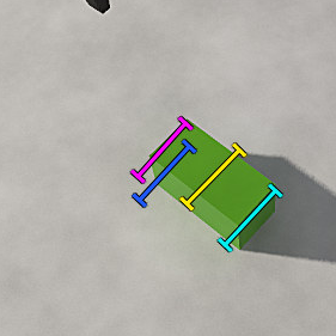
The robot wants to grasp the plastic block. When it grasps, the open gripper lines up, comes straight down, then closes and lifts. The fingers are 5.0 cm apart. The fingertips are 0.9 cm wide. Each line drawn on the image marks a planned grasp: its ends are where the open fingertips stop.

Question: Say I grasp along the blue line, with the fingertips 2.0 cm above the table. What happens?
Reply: A finger hits the plastic block on the way in.
